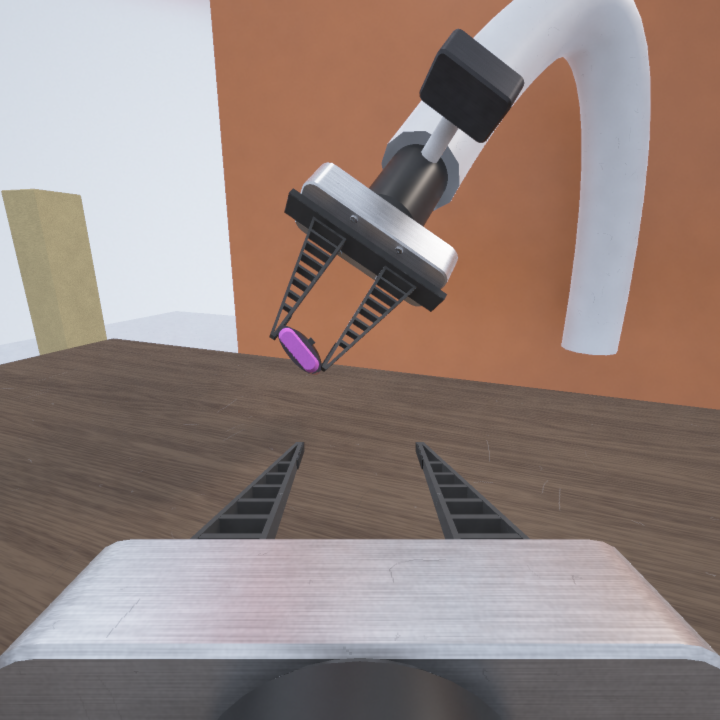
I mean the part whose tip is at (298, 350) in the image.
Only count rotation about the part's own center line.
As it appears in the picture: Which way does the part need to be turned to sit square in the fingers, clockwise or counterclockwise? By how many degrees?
Counterclockwise, 18°
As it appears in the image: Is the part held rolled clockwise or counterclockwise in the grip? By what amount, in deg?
Clockwise, 18°
